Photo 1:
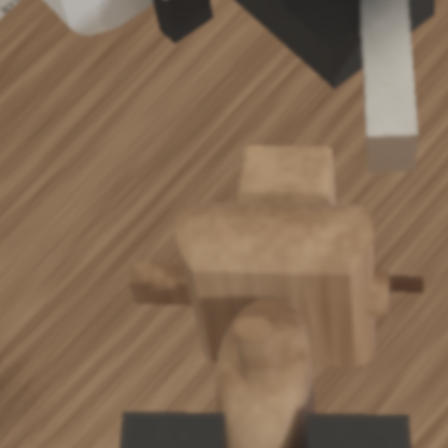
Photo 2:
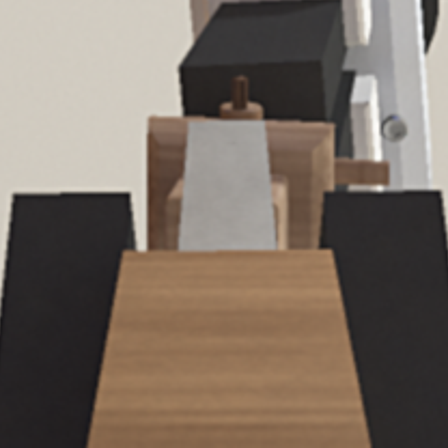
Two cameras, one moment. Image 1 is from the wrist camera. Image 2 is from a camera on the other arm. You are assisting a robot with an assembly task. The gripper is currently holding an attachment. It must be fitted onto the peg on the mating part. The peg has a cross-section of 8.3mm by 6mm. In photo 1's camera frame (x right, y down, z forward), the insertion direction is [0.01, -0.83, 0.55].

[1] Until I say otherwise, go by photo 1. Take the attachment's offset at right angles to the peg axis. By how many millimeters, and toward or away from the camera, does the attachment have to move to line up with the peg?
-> 0.9 mm toward the camera.
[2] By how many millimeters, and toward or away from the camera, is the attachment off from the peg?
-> 0.9 mm away from the camera.
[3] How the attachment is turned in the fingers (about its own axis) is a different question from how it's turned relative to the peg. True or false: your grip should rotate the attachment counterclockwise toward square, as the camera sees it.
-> False
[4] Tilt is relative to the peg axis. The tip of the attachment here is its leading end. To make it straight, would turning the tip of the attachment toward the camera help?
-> Yes
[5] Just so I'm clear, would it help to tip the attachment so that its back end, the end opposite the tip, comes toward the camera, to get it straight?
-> No
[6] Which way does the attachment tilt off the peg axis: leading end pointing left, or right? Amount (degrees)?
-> Right, 4°
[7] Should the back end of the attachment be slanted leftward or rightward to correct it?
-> It should be slanted rightward.
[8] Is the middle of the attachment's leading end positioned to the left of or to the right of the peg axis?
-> Left
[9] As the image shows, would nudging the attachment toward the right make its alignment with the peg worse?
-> No
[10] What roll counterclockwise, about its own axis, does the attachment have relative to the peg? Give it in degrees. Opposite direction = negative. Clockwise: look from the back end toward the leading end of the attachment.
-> +1
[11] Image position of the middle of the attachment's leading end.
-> (290, 179)
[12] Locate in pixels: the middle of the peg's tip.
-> (392, 154)
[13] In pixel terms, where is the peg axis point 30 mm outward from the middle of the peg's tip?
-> (405, 386)
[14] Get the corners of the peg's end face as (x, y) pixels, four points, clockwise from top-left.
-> (367, 136), (417, 134), (415, 171), (367, 172)
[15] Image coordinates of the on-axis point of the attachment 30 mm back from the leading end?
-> (270, 397)
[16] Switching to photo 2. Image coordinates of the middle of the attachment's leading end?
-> (220, 246)
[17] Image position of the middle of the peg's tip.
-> (226, 147)
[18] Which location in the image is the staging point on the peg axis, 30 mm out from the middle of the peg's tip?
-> (226, 73)
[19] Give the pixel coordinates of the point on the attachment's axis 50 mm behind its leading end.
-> (269, 135)
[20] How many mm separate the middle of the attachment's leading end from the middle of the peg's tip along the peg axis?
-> 2.7 mm
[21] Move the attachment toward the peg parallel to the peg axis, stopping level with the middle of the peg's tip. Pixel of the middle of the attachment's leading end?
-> (220, 256)
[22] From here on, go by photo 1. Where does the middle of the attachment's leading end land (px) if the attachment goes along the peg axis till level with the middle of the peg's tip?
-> (290, 160)
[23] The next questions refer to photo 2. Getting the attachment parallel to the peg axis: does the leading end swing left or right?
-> Right
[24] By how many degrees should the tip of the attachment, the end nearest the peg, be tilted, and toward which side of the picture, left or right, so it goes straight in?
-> 8° to the right
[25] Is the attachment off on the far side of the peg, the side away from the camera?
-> Yes
